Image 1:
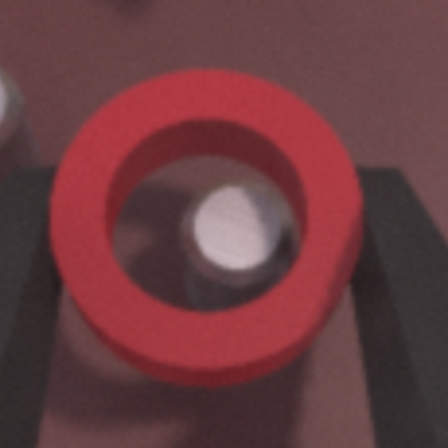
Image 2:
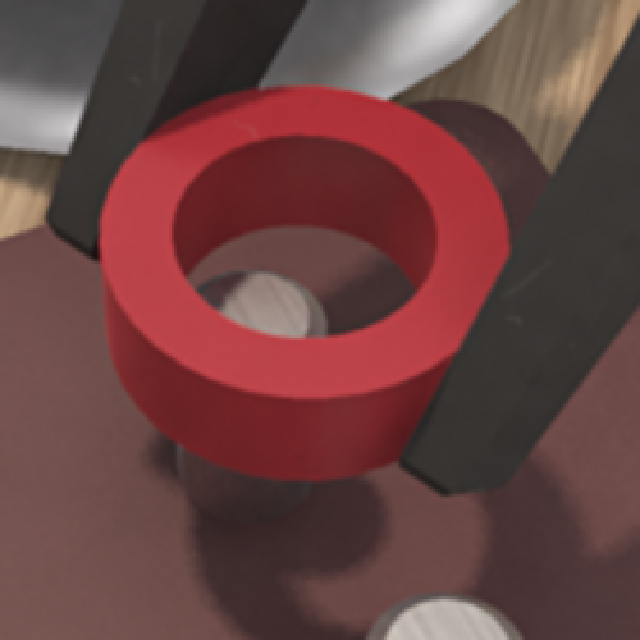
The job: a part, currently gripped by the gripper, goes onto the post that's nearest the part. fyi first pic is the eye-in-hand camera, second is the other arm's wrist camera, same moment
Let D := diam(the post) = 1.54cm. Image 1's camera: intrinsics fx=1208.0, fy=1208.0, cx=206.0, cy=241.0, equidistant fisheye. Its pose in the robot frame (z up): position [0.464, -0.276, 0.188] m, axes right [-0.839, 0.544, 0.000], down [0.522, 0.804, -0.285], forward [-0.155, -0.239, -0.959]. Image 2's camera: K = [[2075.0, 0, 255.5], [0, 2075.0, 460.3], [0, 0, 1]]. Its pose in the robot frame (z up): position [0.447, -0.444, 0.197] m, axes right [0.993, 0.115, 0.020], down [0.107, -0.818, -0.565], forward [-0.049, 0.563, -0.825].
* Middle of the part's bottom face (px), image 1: (206, 244)
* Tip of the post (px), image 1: (237, 227)
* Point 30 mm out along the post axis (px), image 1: (244, 147)
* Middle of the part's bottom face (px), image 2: (299, 322)
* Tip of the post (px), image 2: (251, 316)
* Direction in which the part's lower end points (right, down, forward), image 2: [-0.02, 0.56, 0.83]
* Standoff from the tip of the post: 0 mm
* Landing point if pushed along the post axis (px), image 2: (299, 323)
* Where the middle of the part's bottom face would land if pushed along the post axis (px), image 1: (206, 244)

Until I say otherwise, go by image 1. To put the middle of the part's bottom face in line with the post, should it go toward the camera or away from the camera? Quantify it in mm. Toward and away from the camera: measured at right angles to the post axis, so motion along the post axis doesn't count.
Away, 3 mm

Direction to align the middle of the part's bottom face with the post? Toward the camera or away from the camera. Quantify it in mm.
Away, 3 mm
